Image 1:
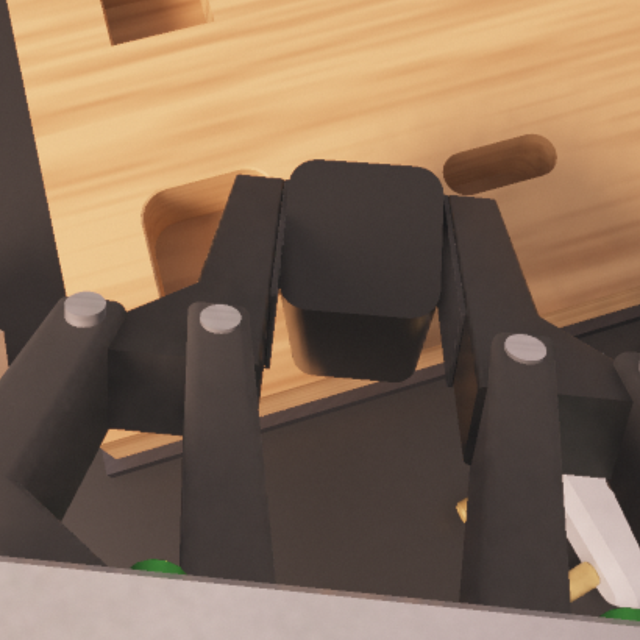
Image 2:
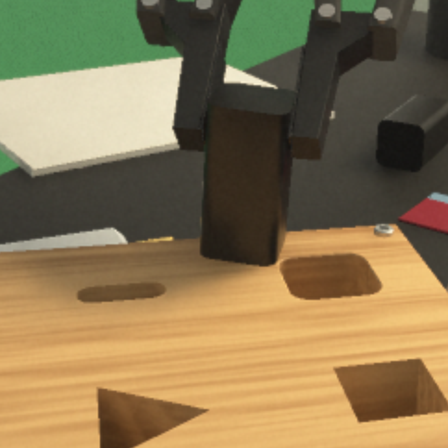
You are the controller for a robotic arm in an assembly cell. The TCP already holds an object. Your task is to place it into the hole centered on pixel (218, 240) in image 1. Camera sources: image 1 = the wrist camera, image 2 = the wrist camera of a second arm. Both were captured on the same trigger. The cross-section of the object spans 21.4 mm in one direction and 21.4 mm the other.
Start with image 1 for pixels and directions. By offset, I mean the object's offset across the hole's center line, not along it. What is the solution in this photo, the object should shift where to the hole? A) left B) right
A
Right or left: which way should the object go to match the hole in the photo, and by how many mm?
Left, 24.3 mm
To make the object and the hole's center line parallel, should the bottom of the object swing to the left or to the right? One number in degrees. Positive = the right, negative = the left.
-3
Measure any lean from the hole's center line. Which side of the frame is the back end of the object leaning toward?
Left
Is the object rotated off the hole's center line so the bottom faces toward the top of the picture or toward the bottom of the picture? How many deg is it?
down, 1°
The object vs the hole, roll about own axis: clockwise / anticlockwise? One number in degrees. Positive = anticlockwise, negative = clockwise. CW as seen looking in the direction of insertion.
-22
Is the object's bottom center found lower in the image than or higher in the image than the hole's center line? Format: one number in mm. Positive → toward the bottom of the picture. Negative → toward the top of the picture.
13.7
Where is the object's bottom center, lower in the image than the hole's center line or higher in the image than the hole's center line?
lower
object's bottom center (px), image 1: [357, 316]
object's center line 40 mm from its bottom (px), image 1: [361, 243]
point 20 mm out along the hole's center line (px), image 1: [213, 204]
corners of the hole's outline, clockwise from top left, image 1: [137, 195], [266, 161], [303, 286], [168, 324]
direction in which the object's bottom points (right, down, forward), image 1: [0.04, 0.43, 0.90]
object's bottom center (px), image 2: [243, 244]
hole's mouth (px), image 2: [329, 274]
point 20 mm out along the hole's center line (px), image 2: [332, 206]
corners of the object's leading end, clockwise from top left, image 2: [214, 223], [287, 233], [274, 268], [196, 256]
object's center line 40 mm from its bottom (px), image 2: [253, 109]
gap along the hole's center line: 0.9 mm
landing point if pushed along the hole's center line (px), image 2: [243, 248]
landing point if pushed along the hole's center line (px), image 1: [356, 317]
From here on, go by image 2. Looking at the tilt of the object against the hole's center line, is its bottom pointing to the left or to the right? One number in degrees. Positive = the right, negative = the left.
-3
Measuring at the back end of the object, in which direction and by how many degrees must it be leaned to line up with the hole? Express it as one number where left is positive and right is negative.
+3°
